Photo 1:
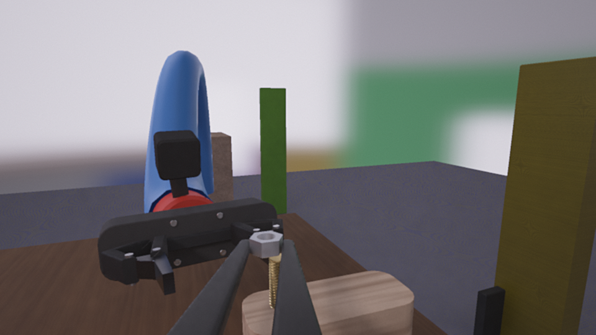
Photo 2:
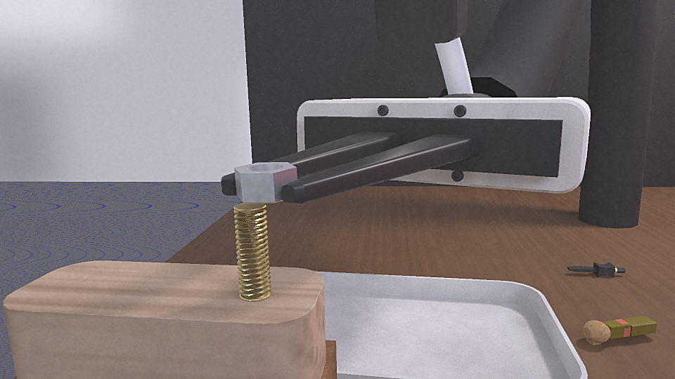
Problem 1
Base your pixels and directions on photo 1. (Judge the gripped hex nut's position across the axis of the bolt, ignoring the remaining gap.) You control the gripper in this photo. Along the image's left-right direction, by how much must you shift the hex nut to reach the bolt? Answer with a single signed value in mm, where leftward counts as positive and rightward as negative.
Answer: -5 mm
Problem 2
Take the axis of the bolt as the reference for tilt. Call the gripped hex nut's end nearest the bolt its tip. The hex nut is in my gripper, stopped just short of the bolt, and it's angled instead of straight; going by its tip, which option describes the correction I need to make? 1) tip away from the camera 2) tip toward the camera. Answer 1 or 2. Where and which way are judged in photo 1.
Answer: 1
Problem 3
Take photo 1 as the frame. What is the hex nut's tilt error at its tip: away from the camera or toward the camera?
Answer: The tip is off by 2° toward the camera.
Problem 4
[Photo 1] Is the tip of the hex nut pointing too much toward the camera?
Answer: Yes
